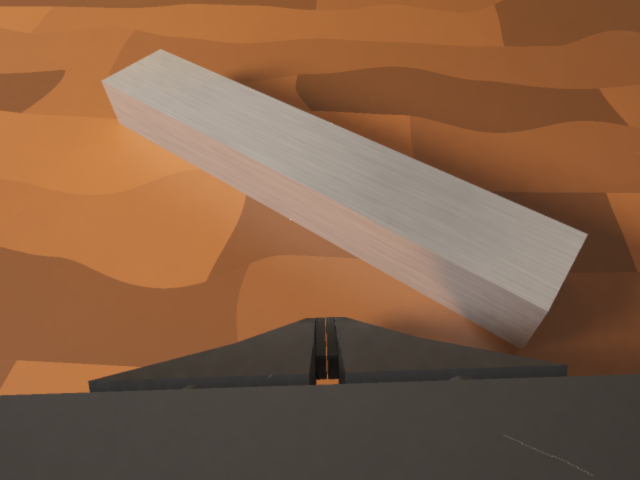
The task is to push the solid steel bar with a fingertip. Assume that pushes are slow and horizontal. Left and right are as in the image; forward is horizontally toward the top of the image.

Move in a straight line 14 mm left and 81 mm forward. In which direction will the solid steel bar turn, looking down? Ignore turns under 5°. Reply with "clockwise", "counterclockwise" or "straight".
straight

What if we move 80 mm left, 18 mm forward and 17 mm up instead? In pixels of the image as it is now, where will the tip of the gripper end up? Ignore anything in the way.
(19, 238)

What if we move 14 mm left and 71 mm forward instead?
(284, 152)
